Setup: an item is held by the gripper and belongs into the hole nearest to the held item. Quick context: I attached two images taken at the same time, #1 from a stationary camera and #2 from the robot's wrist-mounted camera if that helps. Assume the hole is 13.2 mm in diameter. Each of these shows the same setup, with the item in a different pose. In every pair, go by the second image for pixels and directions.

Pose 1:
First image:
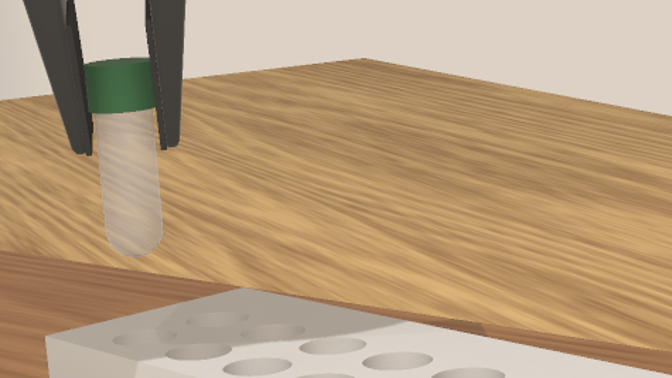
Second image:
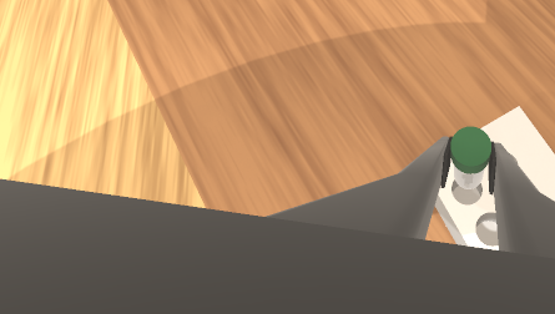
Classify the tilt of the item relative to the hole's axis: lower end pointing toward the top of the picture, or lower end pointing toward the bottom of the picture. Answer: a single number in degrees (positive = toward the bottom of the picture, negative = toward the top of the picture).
0

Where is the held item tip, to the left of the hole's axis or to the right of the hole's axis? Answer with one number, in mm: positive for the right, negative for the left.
0.0

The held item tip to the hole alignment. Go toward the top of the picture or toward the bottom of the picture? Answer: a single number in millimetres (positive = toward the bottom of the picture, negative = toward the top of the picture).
0.0

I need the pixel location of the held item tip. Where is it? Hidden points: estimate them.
x=468, y=177

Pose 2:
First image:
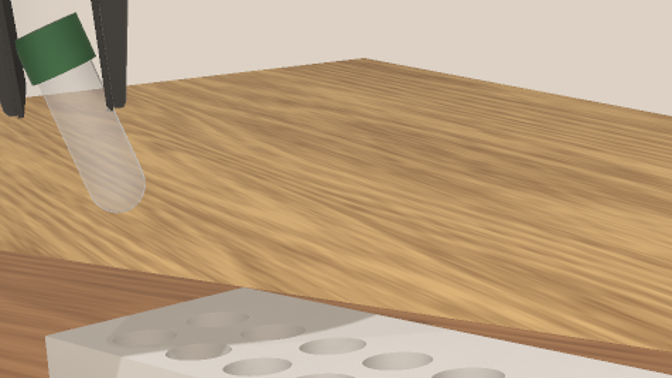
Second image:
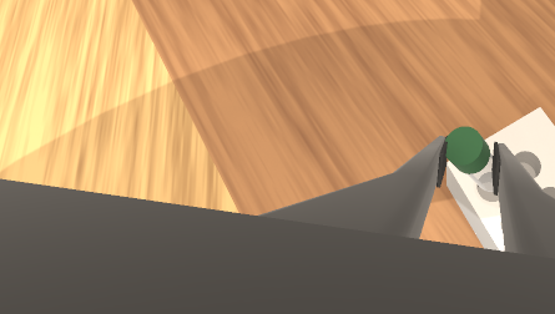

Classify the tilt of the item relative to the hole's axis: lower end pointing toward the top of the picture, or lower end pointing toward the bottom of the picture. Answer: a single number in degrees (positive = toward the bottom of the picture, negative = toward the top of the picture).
3

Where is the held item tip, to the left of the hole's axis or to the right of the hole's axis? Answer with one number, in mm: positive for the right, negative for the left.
-1.1

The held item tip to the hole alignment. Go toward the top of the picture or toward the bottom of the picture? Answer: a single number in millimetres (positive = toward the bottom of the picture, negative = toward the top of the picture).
-4.7

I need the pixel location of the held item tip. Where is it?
x=494, y=180

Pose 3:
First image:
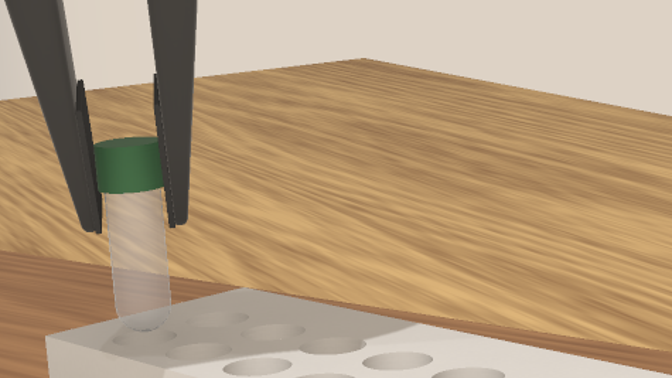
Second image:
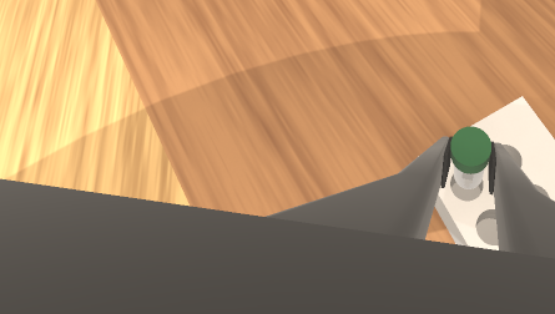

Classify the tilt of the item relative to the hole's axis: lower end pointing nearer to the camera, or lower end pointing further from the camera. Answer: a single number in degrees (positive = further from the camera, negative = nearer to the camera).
0

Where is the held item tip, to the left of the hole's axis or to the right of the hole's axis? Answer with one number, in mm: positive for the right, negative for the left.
0.2

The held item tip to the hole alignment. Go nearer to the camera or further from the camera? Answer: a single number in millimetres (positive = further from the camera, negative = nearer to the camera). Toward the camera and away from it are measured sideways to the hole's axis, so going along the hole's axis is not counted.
-2.3

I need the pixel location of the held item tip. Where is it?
x=468, y=177

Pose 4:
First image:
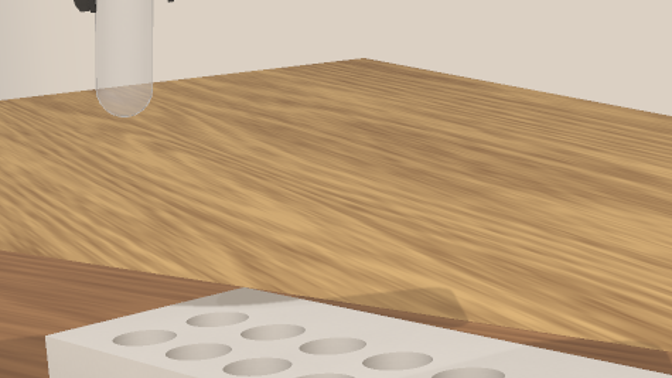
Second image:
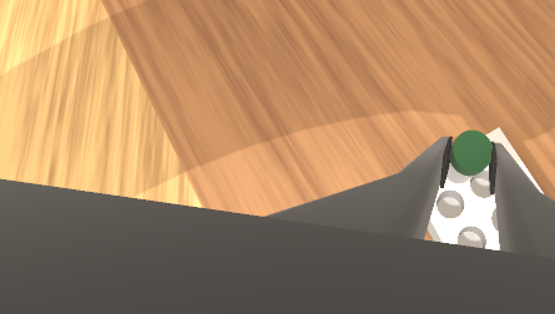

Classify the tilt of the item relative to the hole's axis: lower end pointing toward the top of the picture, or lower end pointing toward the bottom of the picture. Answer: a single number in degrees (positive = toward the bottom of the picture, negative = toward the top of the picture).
-4

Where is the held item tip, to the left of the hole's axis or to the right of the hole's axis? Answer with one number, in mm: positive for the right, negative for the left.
0.3

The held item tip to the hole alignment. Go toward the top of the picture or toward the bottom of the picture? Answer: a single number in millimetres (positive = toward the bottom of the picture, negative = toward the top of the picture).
4.3

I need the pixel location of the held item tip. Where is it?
x=456, y=171

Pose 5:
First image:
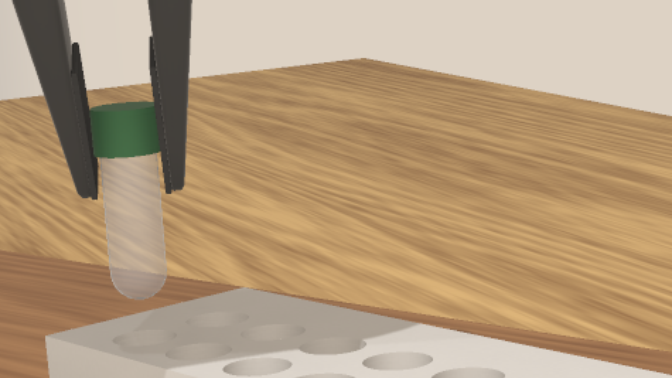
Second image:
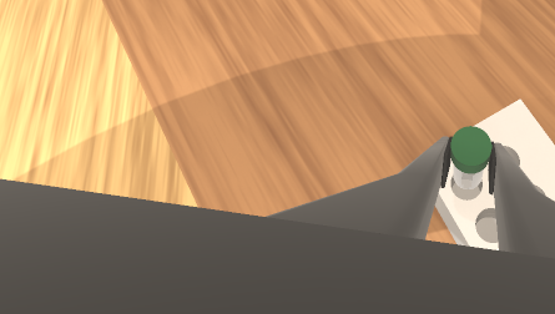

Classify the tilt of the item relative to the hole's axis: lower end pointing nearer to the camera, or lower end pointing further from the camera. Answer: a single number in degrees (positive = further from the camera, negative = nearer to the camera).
0

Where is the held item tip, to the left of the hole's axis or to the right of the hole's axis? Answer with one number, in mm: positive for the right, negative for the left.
0.0

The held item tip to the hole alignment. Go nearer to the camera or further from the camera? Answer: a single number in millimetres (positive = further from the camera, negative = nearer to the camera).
0.0

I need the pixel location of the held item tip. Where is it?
x=467, y=178

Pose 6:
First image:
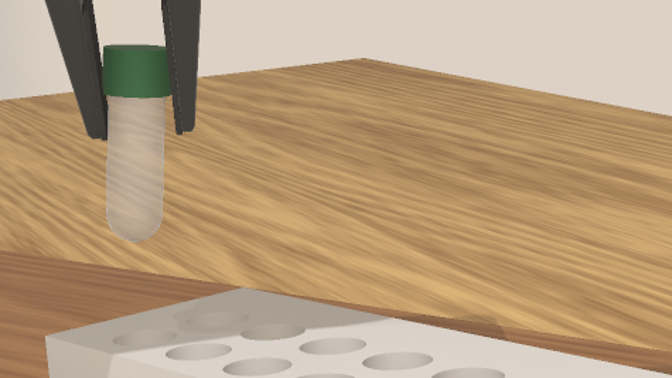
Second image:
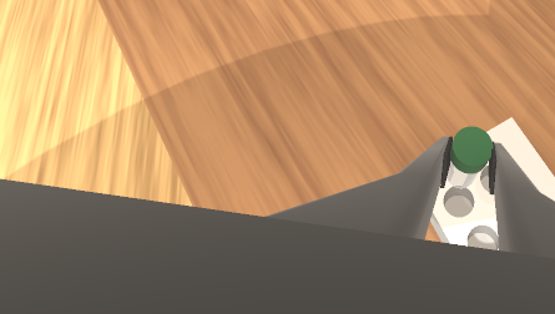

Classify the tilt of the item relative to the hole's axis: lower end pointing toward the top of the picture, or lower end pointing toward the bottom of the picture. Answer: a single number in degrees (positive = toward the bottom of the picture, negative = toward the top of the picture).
0

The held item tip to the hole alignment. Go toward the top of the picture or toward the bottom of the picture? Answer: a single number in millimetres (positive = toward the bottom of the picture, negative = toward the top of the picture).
4.9

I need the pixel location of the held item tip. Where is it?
x=458, y=177
